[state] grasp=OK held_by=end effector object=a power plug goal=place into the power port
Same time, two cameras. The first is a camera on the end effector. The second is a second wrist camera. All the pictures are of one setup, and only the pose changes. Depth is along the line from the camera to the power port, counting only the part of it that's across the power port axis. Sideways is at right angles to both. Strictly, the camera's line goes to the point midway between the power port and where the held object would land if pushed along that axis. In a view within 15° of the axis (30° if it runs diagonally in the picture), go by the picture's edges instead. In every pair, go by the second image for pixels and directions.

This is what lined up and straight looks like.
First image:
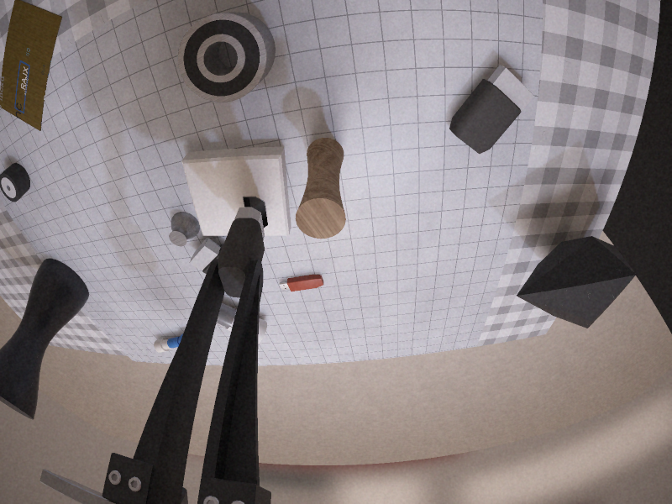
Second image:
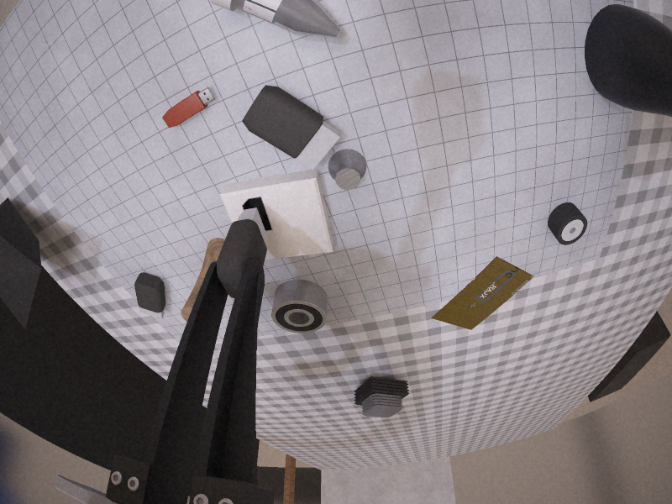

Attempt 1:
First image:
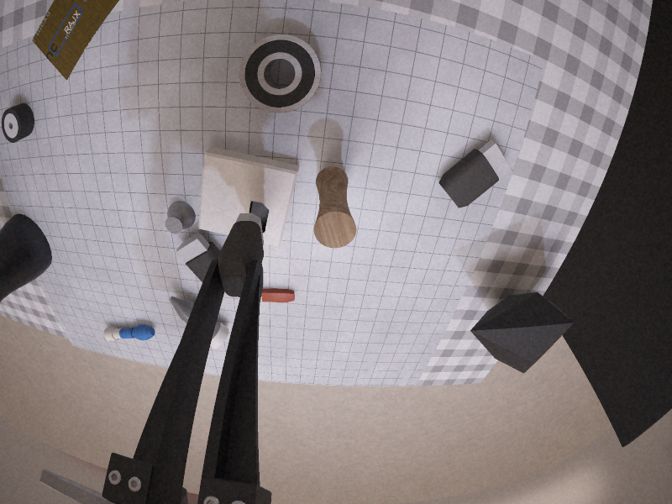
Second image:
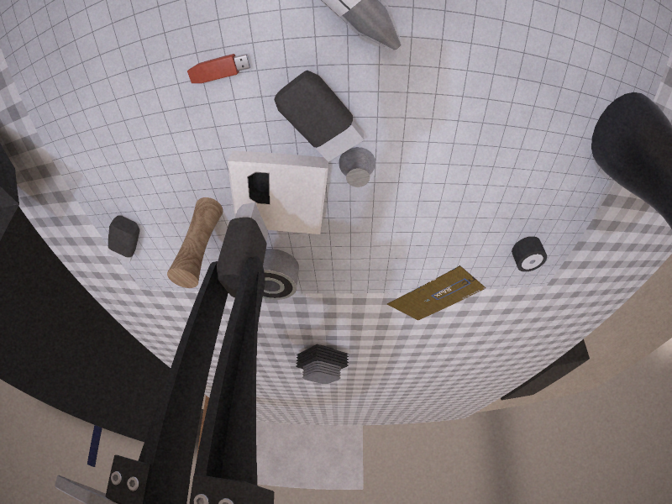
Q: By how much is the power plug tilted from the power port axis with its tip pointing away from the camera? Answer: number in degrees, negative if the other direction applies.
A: -0.5
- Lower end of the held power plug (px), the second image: (252, 218)

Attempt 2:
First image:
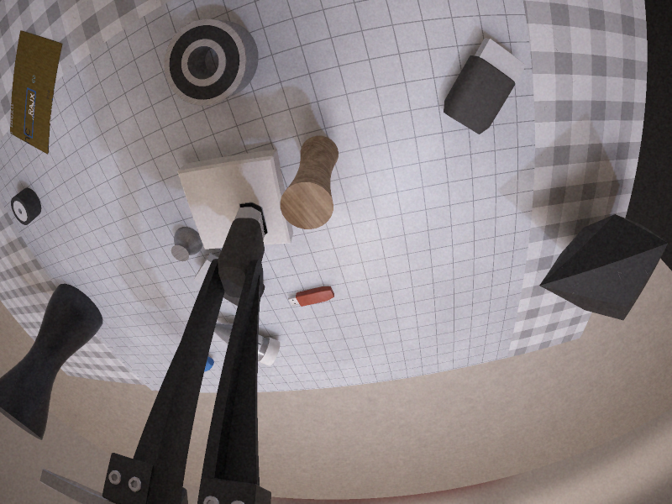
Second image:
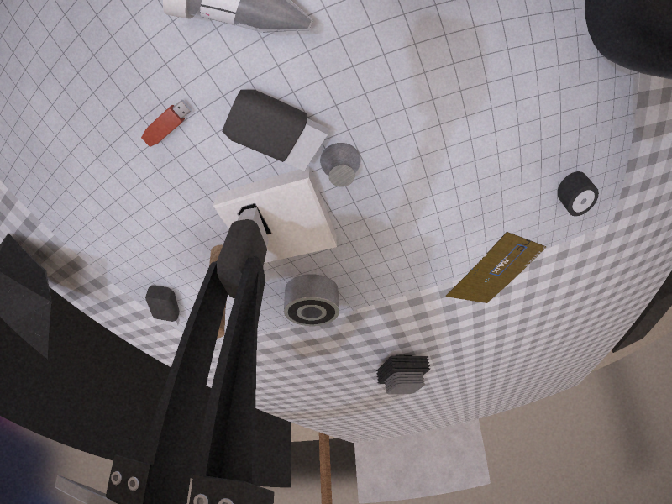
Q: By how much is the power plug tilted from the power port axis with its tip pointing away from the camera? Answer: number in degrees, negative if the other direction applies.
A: +4.5
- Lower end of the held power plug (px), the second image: (253, 225)
